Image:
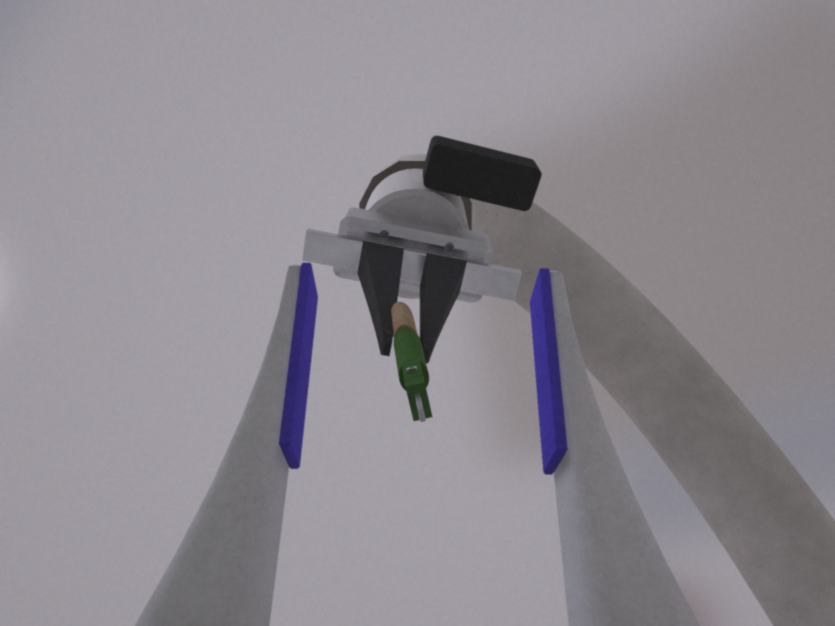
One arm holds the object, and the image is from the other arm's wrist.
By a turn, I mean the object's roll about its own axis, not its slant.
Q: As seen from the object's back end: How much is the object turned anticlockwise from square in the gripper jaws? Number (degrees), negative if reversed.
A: -23
